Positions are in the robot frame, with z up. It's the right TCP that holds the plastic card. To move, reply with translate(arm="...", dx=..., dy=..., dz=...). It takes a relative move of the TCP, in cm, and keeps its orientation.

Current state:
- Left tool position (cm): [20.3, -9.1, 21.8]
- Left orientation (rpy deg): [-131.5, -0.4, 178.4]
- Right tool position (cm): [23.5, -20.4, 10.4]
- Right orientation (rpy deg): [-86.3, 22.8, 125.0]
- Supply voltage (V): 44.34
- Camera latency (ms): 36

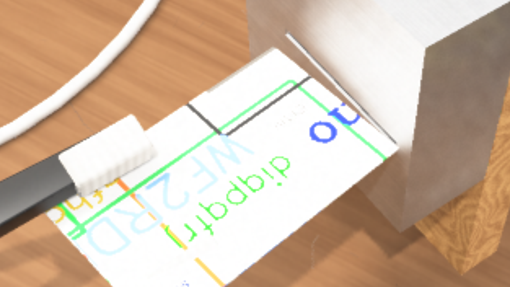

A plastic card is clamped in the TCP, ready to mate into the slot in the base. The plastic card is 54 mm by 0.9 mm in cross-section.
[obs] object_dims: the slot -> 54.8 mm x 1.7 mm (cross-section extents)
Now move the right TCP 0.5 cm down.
translate(arm="right", dx=0.0, dy=0.0, dz=-0.5)
